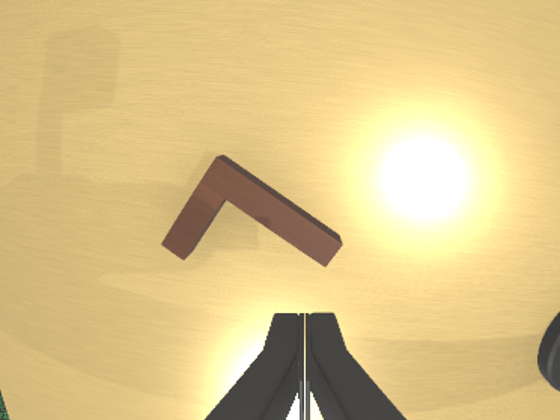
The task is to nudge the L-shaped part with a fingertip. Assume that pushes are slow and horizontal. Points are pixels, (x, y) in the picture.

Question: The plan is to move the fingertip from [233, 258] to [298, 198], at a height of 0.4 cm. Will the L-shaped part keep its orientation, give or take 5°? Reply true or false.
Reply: false
